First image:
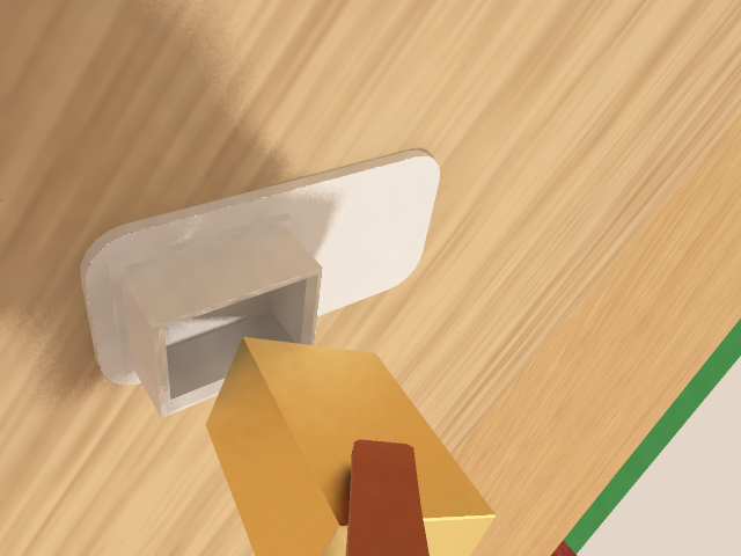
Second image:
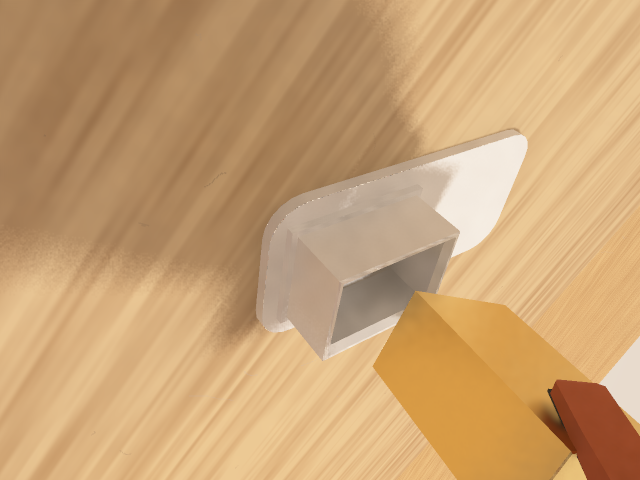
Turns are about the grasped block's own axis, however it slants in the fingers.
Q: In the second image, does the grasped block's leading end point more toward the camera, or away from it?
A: Away
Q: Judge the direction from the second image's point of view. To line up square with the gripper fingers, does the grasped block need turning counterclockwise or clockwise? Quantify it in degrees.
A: 19 degrees counterclockwise
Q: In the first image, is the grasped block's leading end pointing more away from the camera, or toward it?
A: Away
